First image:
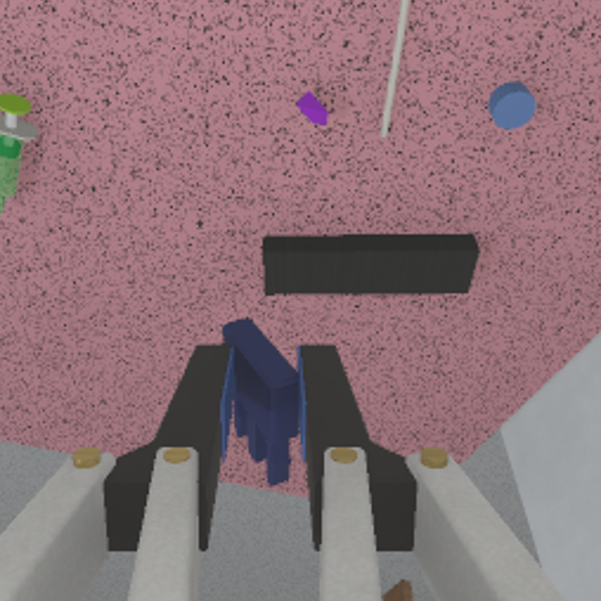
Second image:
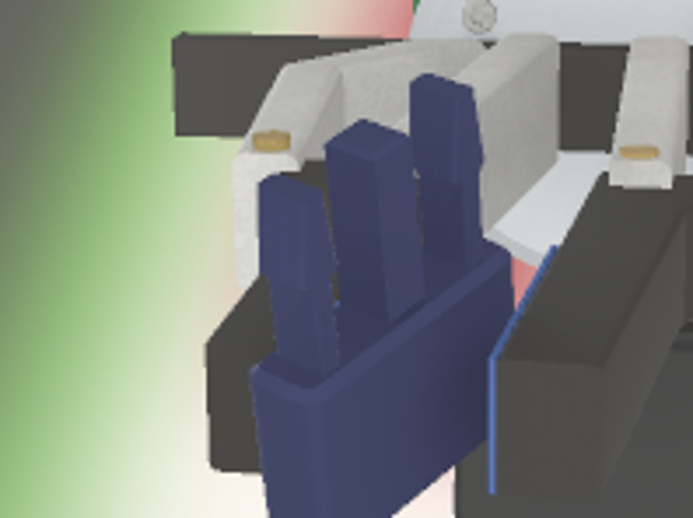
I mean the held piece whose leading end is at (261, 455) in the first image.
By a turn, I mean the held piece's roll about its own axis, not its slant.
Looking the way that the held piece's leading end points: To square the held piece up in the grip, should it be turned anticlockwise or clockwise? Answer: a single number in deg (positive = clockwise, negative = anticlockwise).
28

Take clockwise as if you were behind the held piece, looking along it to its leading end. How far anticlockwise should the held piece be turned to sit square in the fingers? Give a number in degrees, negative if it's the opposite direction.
-28

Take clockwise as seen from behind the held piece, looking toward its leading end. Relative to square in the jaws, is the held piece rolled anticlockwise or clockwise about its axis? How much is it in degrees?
28° anticlockwise

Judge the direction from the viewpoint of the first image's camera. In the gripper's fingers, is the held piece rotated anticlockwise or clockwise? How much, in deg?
28° anticlockwise
